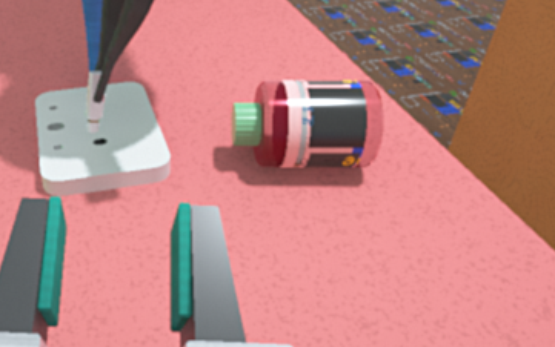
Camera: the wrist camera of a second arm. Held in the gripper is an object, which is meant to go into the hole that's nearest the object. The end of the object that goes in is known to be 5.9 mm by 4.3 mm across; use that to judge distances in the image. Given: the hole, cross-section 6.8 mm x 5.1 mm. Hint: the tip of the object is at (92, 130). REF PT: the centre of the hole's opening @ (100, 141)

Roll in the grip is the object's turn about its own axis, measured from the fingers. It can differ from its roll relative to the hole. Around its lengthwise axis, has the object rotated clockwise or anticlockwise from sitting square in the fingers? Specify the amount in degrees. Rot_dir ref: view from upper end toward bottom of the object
Hard to tell from this view: somewhere between 47 degrees clockwise and 7 degrees anticlockwise. A closer look or another angle would help.
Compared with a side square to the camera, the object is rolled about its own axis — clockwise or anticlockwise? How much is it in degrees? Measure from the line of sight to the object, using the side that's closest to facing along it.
Hard to tell from this view: somewhere between 2 degrees anticlockwise and 56 degrees anticlockwise. A closer look or another angle would help.
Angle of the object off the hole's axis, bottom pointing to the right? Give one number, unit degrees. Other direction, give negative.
-11
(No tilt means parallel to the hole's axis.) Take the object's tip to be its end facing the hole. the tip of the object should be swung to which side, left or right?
right
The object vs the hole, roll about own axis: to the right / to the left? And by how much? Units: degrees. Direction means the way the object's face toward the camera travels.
Can't tell exactly from this view: probably between 6 degrees left and 48 degrees right. I'd look again from closer, or from another side.
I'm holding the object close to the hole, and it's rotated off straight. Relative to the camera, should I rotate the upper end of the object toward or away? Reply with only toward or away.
toward
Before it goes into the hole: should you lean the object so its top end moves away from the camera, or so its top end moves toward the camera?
toward
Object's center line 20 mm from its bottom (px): (96, 93)
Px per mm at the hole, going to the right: 1.9
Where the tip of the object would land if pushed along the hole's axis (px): (93, 143)
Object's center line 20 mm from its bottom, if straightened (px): (89, 96)
